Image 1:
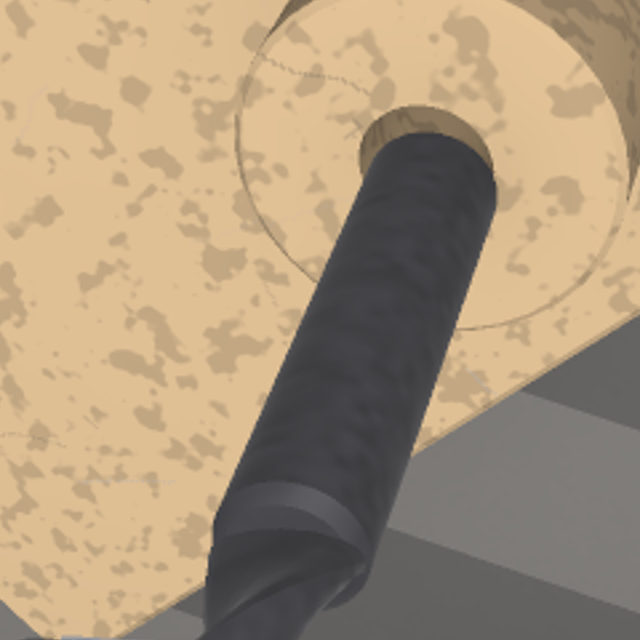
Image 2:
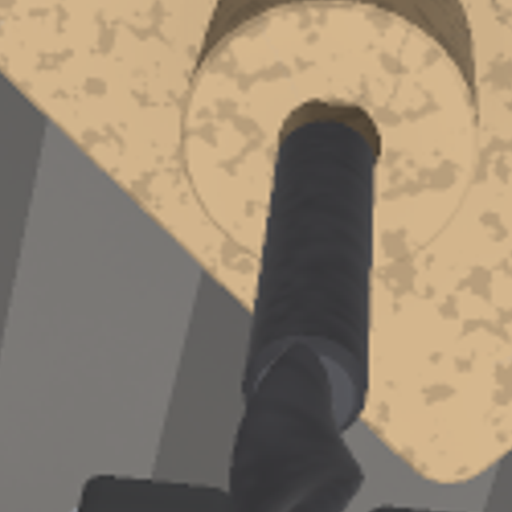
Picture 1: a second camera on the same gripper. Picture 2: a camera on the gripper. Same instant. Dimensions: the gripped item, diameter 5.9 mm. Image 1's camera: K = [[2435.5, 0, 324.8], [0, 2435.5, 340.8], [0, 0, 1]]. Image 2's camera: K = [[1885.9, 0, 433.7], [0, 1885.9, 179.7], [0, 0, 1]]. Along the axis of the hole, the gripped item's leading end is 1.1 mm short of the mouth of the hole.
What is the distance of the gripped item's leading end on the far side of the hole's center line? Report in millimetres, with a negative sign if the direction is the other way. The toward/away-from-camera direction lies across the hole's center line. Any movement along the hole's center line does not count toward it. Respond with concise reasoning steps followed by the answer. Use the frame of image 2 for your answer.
Image 2: leading end at (325, 162), hole at (329, 145)
Image 1: leading end at (434, 184), hole at (425, 166)
Let g be the gap along the axis, d the offset away from image 2's camera, and s the offset to the right in image 2
s ≈ -0.1 mm
In image 2 it looks 1.0 mm out along the axis: 0.38 g + 0.93 d = 1.0
In image 1 it looks 0.5 mm out along the axis: 0.54 g - 0.22 d - 0.81 s = 0.5
Solving: g = 1.0 mm, d = 0.7 mm
Answer: 0.7
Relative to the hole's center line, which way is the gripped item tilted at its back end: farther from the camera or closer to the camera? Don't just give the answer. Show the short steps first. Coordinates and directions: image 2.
If it were straight, the gripped item would be seen about 23° from end-on
It's seen about 24° from end-on
Its back end leans 24 - 23 = 1° farther from the camera, so its leading end points closer to the camera
Answer: Farther
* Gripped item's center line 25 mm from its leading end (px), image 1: (298, 530)
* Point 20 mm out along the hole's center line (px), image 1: (307, 428)
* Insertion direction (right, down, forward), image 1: [0.26, -0.55, 0.79]
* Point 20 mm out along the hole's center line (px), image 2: (311, 295)
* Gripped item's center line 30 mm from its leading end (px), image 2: (300, 435)
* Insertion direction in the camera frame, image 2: [-0.01, -0.39, 0.92]
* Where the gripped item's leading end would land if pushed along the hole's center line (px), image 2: (326, 155)
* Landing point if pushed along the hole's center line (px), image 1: (439, 171)
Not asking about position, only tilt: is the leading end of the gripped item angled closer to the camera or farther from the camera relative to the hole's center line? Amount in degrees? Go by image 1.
Farther, 1°
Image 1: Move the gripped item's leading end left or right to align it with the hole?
Left
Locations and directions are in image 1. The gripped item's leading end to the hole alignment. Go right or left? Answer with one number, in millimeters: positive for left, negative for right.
0.7
